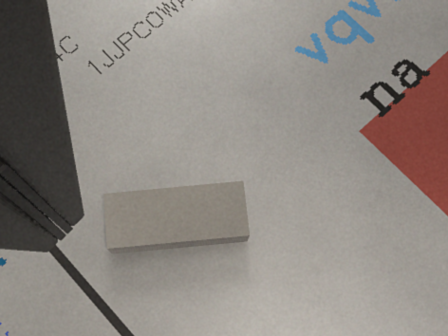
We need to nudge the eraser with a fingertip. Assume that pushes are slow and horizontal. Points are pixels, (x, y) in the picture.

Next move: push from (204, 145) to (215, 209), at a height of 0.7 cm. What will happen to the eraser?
It slides, and turns clockwise by about 30° (seen from above).

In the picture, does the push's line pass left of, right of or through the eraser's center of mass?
Right of it

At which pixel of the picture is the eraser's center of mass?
(176, 217)

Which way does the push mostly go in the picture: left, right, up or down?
down
